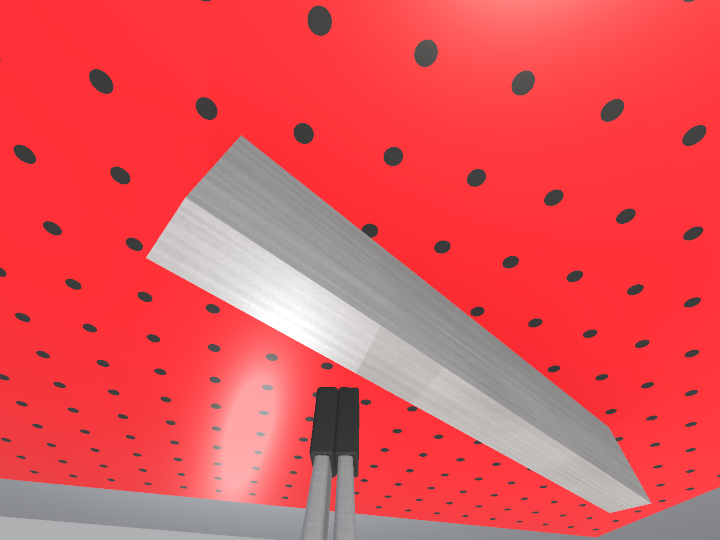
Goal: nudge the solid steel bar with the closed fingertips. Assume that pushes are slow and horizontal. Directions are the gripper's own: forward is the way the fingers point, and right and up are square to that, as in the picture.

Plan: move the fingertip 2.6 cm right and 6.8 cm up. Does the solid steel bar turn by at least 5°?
Yes

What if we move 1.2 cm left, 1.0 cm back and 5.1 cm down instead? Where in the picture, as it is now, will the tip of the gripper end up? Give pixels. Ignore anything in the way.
[317, 482]

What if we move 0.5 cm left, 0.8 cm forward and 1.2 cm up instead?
[326, 363]
